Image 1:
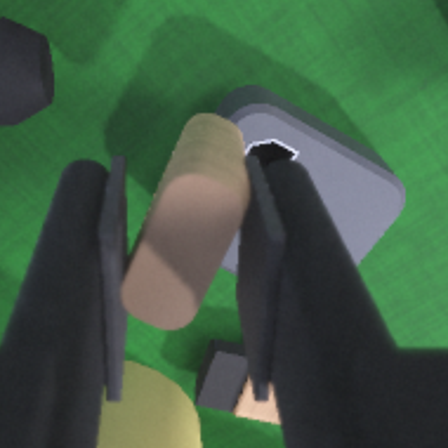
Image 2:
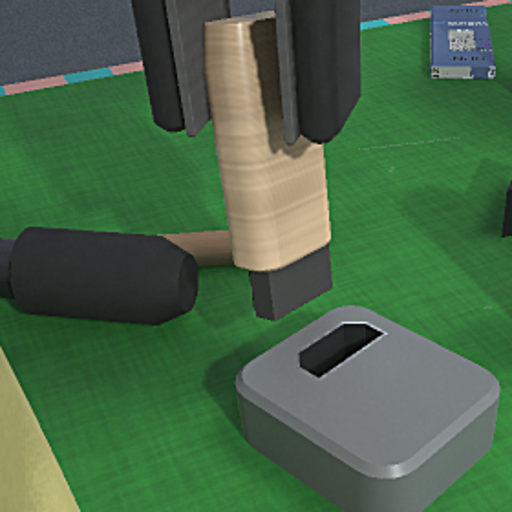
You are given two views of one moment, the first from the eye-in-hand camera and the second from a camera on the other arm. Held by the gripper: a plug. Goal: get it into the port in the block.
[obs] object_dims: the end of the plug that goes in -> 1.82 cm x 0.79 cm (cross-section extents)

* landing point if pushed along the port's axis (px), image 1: [197, 152]
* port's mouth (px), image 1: [251, 181]
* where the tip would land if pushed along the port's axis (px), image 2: [291, 321]
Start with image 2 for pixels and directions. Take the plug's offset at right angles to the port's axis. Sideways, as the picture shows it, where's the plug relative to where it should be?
Too far left
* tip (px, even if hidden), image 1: [199, 161]
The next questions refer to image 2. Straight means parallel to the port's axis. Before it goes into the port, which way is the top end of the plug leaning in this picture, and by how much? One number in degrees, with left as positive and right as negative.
2.3°
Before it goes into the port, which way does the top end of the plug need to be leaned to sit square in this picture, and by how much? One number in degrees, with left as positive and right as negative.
-2.3°
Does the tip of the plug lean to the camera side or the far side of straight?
It leans to the camera side, by 11.3°.
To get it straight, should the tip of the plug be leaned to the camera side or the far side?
Lean it 11.3° to the far side.
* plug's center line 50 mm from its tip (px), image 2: [256, 25]
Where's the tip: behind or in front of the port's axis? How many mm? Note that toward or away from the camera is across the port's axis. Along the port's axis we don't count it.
behind, 9.3 mm
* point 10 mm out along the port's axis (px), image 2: [335, 304]
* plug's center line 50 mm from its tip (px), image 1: [181, 251]
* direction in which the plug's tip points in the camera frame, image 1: [0.10, -0.29, 0.95]
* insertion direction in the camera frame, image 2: [0.02, 0.73, 0.68]
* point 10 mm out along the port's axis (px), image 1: [258, 203]
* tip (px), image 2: [289, 301]
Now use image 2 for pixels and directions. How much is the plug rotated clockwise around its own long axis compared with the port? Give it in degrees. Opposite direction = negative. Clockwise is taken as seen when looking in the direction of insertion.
-6.7
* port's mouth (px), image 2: [336, 346]
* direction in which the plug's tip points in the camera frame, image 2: [0.07, 0.85, 0.52]
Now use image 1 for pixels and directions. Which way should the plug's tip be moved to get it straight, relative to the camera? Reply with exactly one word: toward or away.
toward
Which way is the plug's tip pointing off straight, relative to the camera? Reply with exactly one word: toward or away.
away
